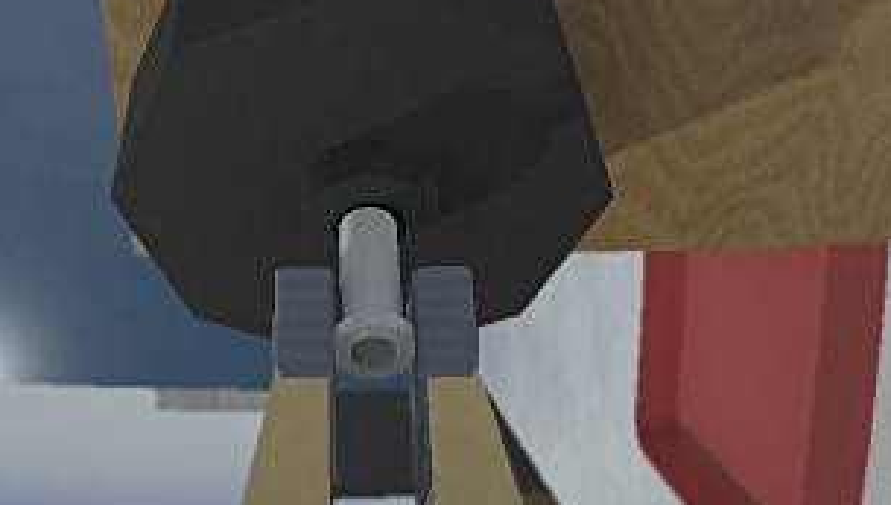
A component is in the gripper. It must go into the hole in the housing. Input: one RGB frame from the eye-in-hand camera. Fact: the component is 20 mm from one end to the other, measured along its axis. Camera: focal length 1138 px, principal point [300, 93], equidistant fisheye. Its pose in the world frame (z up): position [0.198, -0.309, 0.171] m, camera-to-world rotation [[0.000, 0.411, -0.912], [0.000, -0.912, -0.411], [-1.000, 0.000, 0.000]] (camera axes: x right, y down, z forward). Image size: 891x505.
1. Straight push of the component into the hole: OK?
Yes. It's lined up and straight, so push it straight in.
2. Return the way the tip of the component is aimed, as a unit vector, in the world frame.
[-0.97, 0.23, -0.01]
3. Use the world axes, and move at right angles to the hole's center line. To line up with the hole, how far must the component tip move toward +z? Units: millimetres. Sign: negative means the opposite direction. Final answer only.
-0.3
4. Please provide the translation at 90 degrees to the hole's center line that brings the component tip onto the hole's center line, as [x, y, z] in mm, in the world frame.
[-0.1, -0.3, -0.3]
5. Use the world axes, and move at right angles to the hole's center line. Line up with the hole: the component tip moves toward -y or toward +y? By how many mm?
-y, 0.3 mm
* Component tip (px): [368, 228]
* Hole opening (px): [370, 229]
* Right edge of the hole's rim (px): [406, 226]
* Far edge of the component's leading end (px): [369, 248]
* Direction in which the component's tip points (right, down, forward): [0.01, -0.61, 0.79]
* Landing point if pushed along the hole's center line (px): [368, 227]
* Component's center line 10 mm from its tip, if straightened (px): [372, 288]
